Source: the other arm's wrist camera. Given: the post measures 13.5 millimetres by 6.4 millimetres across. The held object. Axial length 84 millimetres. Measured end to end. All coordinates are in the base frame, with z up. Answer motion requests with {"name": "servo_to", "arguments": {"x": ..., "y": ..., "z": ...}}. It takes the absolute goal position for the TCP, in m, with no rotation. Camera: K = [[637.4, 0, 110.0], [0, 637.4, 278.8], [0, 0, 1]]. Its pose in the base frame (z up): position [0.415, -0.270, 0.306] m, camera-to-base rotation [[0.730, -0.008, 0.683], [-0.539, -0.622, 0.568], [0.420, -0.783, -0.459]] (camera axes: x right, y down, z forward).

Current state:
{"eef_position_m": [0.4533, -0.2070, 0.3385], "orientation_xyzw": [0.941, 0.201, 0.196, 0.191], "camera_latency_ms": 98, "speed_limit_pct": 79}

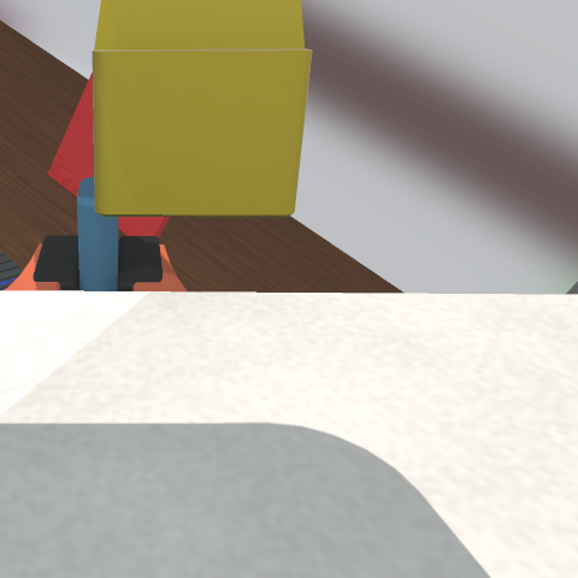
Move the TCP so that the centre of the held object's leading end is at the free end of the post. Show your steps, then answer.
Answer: Now at [0.4533, -0.2070, 0.3385]
Move by [0.0172, 0.0281, -0.0172]
x: 0.4533 + 0.0172 = 0.4705
y: -0.2070 + 0.0281 = -0.1789
z: 0.3385 - 0.0172 = 0.3213
Answer: {"name": "servo_to", "arguments": {"x": 0.4705, "y": -0.1789, "z": 0.3213}}
